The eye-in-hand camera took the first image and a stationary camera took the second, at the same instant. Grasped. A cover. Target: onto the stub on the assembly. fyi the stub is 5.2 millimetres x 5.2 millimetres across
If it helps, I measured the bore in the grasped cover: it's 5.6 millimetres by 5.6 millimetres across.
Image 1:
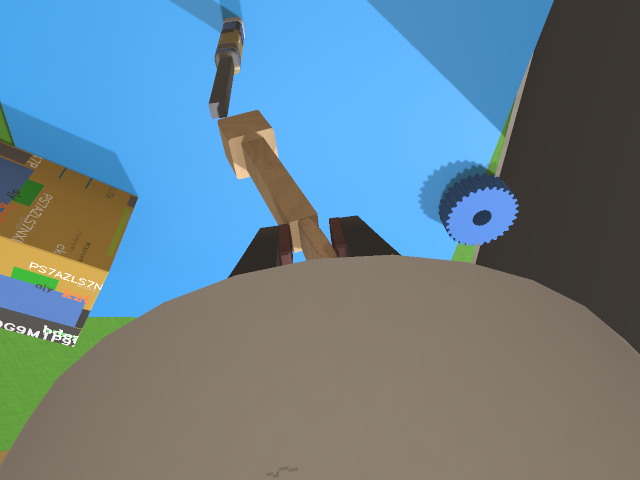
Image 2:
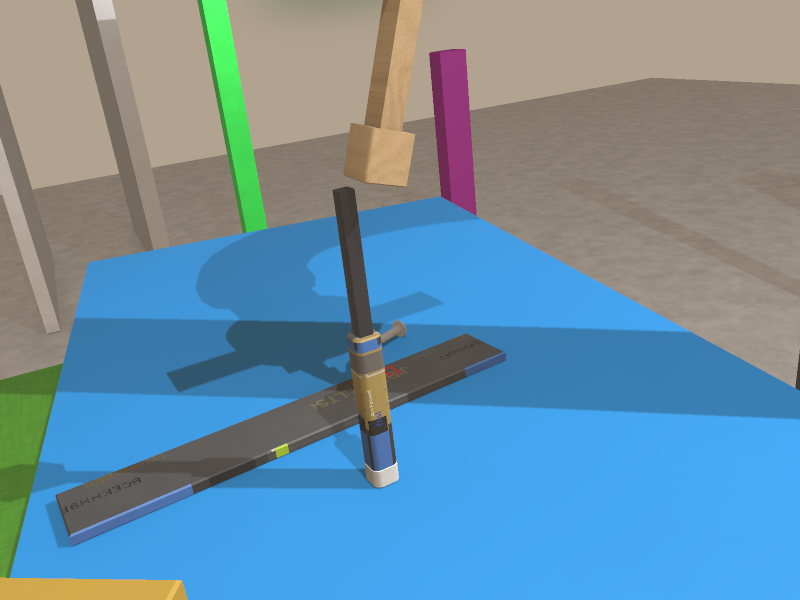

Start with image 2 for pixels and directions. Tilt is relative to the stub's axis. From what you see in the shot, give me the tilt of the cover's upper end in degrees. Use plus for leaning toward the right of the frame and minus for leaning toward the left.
16°
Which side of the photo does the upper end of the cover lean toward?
The right.
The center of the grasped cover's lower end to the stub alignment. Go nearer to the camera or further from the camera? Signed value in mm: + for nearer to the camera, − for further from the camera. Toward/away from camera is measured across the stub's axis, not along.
-4.5
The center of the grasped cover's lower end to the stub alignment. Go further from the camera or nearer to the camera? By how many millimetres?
4.5 mm further
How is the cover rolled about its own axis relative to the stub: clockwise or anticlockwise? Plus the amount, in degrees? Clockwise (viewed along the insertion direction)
0°
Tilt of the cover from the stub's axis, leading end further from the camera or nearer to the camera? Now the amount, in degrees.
6° nearer
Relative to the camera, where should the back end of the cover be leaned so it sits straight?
Toward the camera
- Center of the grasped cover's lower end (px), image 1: [242, 134]
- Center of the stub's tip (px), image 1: [217, 110]
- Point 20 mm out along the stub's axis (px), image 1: [212, 138]
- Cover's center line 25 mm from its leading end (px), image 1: [264, 169]
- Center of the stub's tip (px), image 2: [343, 189]
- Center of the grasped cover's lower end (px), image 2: [374, 181]
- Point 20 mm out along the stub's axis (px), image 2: [334, 120]
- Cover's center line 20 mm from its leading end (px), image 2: [385, 110]
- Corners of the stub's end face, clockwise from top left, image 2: [331, 189], [347, 186], [355, 188], [339, 192]
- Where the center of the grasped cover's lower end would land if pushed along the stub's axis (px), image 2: [375, 189]
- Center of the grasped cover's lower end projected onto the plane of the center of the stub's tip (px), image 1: [242, 131]
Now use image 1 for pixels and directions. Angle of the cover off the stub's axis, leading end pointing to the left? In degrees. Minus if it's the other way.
17
